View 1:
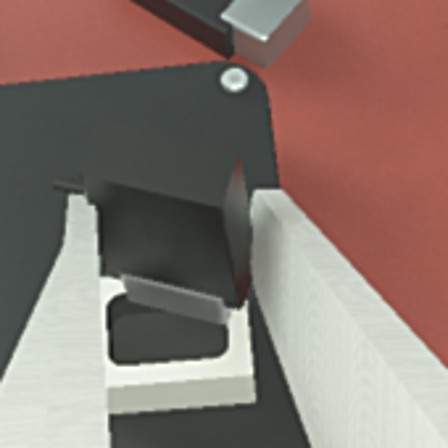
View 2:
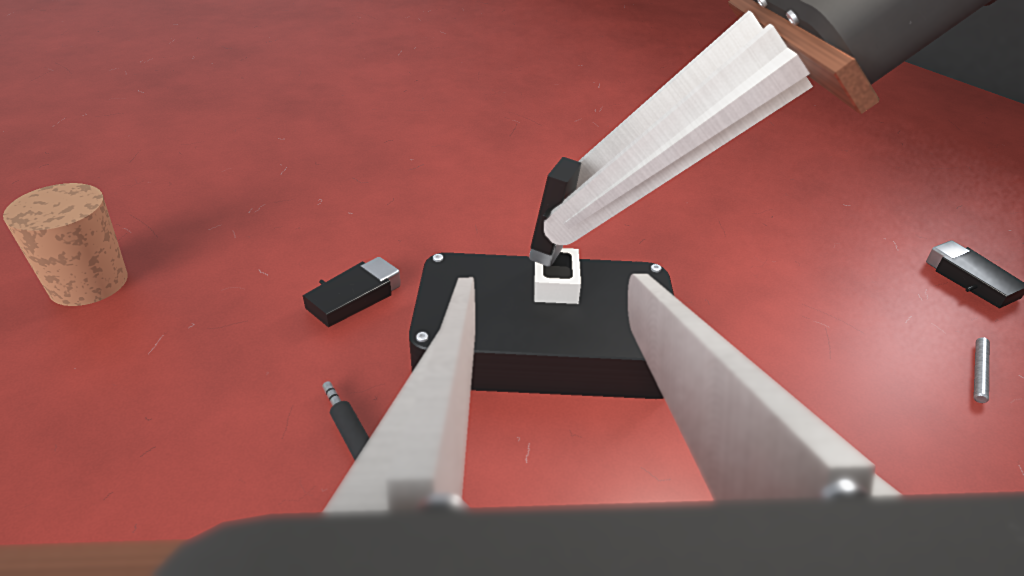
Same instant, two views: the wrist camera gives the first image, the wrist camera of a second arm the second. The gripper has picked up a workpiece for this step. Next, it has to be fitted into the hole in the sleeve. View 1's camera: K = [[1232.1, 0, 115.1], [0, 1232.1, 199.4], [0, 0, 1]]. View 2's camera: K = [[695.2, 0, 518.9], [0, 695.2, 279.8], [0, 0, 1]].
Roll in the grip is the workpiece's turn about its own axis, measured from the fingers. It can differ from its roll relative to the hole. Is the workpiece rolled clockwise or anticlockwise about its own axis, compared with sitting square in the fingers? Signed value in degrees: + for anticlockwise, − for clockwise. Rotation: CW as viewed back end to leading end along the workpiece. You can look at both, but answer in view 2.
-19
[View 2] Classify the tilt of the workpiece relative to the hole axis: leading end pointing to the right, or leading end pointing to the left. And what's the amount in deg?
7° left
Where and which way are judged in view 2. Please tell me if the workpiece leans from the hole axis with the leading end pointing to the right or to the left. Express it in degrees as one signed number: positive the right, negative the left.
-7
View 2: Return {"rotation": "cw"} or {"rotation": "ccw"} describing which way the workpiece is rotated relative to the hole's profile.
{"rotation": "cw"}
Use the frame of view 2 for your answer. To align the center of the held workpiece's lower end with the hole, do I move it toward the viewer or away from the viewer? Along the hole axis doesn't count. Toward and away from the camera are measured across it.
toward
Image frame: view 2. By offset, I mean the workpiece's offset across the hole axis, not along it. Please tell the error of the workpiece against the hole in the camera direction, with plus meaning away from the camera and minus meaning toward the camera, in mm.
+3.0 mm
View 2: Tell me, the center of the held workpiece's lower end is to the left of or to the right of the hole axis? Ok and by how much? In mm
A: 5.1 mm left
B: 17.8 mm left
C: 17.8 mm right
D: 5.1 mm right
A
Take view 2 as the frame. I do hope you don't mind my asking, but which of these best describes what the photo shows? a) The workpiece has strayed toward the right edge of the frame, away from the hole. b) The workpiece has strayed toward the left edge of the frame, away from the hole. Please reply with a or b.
b
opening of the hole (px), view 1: (166, 325)
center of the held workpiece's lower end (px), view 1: (185, 283)
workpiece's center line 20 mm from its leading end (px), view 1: (173, 228)
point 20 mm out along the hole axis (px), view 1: (151, 257)
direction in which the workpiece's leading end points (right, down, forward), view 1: [0.13, 0.42, 0.90]
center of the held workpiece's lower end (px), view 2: (545, 254)
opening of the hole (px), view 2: (557, 265)
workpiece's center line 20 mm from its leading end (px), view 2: (555, 212)
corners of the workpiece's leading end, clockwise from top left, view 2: (541, 241), (562, 248), (550, 267), (528, 259)
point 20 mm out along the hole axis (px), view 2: (561, 223)
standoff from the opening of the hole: 2.7 mm
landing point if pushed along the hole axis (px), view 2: (545, 259)
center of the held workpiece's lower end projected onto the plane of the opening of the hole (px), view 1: (187, 292)
